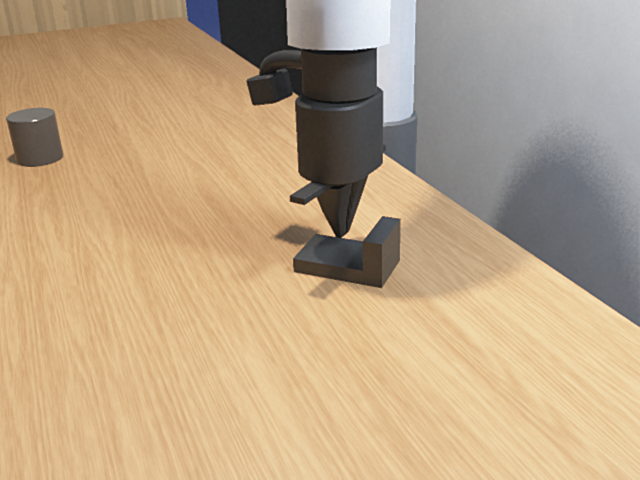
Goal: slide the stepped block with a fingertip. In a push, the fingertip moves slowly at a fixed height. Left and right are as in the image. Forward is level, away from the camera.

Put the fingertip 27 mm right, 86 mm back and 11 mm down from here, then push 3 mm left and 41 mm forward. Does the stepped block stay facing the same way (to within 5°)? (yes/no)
no
